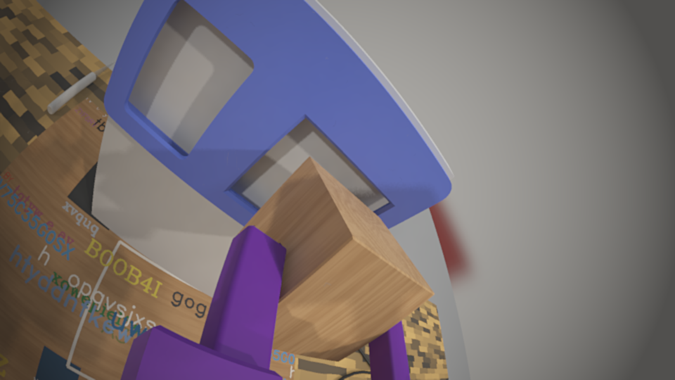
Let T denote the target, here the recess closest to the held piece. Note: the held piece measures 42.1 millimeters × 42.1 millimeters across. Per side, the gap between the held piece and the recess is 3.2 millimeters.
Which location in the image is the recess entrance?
[305, 199]
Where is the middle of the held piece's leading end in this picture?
[310, 227]
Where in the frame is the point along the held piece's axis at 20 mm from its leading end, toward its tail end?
[322, 263]
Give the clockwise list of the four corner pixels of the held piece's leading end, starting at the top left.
[309, 155], [379, 217], [311, 278], [234, 236]
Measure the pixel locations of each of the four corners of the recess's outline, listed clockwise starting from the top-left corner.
[226, 192], [305, 119], [390, 205], [307, 250]
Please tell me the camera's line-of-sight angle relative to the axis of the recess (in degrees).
42.4
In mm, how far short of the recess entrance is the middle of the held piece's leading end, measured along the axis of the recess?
9 mm
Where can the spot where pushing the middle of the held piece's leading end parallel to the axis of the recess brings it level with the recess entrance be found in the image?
[313, 211]
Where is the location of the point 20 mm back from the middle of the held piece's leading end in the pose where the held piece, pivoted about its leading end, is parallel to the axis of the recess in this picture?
[303, 270]
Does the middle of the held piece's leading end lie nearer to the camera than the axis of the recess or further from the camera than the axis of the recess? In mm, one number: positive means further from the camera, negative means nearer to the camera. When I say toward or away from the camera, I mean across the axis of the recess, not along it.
+6
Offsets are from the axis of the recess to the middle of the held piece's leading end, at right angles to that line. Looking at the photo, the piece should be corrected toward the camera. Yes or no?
Yes
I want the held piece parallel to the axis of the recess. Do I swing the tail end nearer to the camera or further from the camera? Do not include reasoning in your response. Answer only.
further
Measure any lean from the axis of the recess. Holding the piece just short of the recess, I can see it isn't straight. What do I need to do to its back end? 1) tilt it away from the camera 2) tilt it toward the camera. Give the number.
1
